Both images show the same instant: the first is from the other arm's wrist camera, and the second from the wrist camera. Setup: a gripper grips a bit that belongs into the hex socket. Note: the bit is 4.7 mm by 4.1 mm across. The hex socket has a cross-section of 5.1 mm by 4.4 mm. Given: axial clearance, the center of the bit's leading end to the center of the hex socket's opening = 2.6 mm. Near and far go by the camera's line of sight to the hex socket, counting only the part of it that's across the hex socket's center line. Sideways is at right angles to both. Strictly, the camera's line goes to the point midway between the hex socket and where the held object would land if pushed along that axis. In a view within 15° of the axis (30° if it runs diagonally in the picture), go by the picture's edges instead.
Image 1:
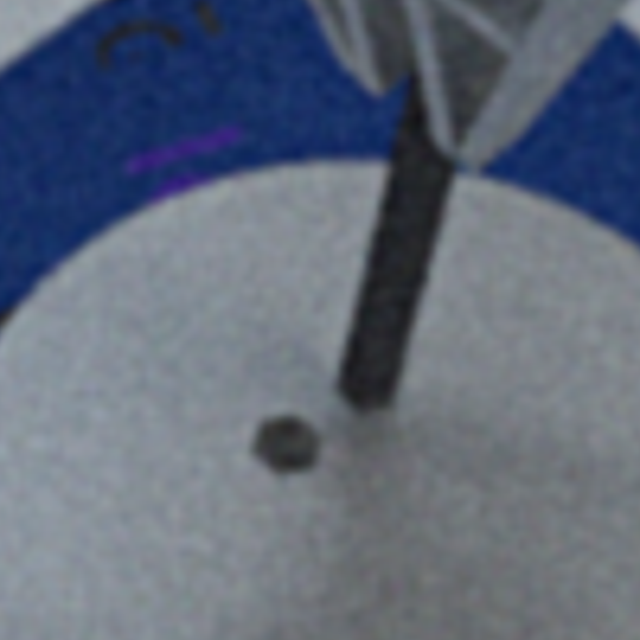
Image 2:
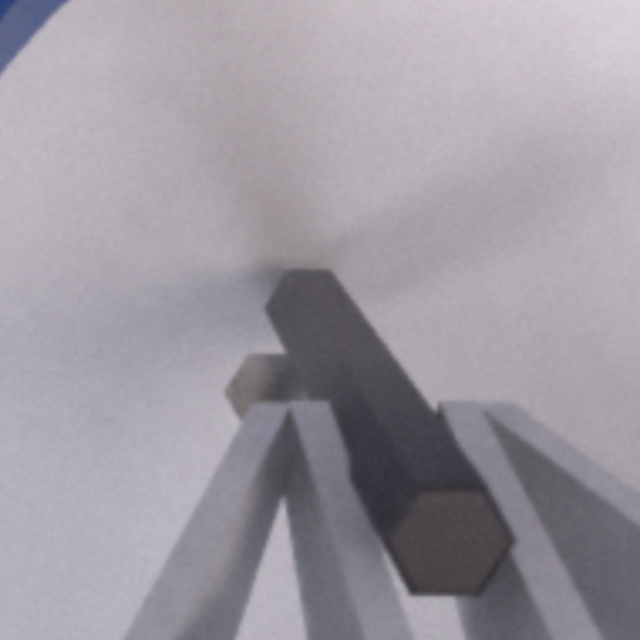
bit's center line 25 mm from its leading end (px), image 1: (429, 140)
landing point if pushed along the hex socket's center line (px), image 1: (363, 408)
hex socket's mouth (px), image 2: (269, 392)
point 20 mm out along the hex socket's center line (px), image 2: (315, 533)
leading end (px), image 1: (366, 388)

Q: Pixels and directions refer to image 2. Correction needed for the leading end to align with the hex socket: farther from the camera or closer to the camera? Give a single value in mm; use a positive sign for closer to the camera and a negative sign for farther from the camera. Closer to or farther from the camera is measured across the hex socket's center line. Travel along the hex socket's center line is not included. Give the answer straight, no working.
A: -4.8

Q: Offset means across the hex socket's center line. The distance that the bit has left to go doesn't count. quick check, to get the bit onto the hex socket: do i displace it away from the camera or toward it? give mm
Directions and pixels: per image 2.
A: away from the camera, 4.8 mm

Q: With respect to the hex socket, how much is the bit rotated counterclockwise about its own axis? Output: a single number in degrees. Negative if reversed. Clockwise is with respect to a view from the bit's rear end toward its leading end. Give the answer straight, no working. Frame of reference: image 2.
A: 1
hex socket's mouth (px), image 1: (287, 444)
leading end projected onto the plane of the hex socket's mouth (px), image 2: (301, 292)
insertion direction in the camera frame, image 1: [-0.03, 0.55, 0.84]

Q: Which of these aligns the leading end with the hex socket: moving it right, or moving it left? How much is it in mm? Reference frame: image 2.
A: left, 3.5 mm

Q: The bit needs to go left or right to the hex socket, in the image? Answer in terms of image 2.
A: Left

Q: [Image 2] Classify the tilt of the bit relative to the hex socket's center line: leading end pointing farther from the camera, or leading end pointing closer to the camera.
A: farther

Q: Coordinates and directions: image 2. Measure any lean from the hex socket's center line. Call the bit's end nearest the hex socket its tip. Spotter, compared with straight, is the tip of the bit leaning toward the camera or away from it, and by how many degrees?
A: Away from the camera, 8°
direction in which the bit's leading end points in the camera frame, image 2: [0.02, -0.26, 0.97]
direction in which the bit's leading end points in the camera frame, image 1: [-0.11, 0.63, 0.77]
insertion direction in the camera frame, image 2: [0.00, -0.39, 0.92]
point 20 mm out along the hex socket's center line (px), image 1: (305, 283)
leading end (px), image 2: (307, 307)

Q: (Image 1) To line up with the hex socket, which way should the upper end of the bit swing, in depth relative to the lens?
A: Toward the lens

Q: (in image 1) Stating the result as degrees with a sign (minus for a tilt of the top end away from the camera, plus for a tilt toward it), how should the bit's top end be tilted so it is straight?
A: +7°

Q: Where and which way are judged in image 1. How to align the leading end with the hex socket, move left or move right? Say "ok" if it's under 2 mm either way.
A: left

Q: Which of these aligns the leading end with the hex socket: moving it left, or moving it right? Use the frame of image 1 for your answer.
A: left
